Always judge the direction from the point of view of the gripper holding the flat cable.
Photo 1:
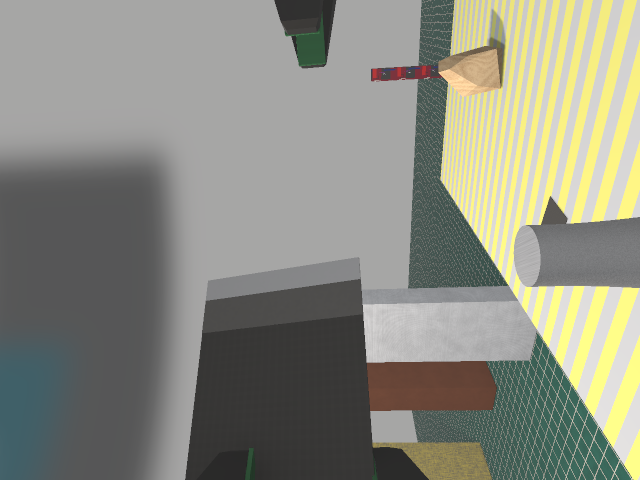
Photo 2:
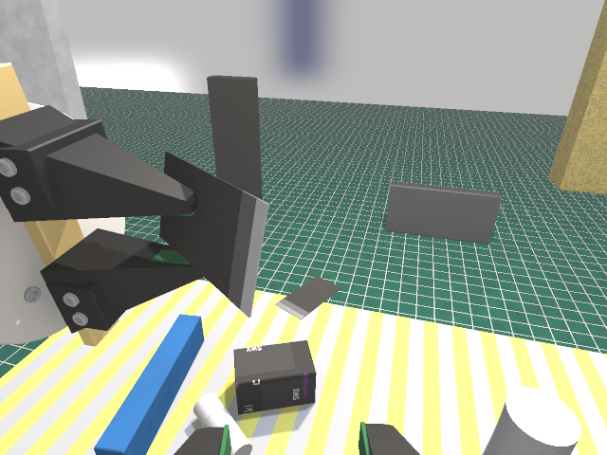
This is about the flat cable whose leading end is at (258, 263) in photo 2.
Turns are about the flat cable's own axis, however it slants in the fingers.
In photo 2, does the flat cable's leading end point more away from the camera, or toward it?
toward
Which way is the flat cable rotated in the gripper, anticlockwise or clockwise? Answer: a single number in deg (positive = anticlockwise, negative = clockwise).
19
